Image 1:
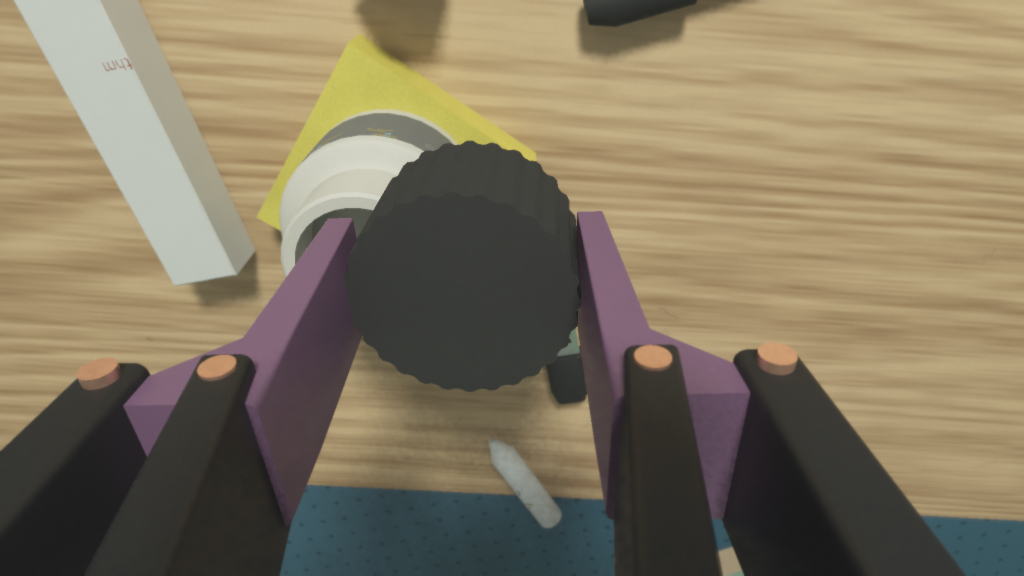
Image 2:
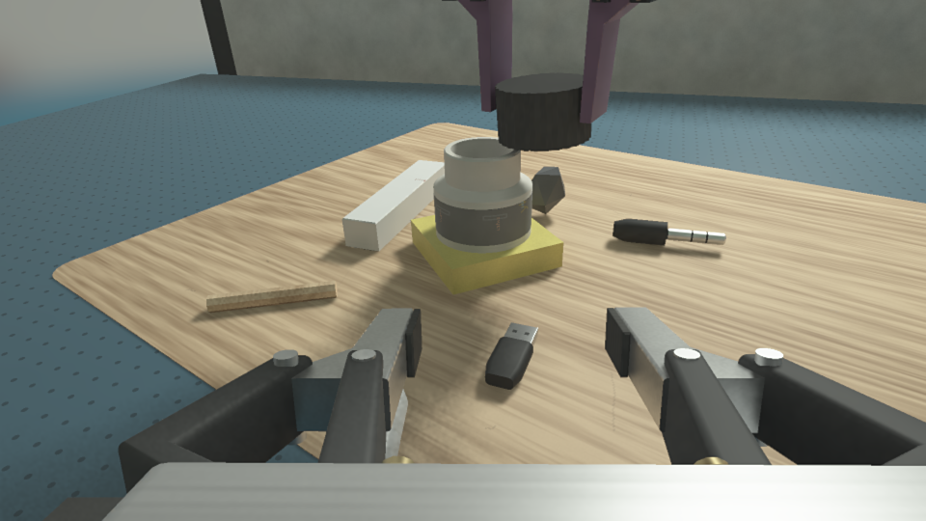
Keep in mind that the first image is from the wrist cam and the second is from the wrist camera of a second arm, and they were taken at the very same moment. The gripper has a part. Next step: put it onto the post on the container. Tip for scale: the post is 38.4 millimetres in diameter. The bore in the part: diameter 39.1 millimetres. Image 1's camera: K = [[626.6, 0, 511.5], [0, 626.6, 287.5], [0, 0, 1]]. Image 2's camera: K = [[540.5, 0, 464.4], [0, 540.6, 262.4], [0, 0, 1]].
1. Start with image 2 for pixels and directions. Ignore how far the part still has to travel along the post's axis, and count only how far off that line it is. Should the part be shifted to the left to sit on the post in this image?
Yes
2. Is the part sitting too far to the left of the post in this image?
No
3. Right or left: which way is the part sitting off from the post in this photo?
right
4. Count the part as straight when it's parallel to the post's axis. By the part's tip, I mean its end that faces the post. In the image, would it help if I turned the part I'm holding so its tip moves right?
No
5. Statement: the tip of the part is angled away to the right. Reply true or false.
true
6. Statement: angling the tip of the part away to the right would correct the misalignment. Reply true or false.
false
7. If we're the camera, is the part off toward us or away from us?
toward us
